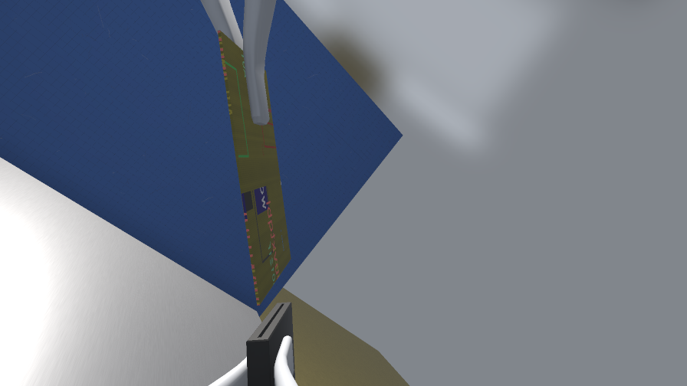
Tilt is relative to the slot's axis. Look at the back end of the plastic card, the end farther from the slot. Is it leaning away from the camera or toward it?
Toward it

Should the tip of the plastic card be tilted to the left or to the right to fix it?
The tip should be tilted to the left.

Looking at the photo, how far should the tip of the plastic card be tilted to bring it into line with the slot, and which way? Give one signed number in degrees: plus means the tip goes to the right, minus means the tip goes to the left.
-5°

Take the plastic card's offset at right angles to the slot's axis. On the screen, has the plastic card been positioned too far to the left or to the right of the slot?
It has been positioned too far to the right.

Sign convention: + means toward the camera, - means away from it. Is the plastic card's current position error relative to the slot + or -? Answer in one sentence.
The error is +.
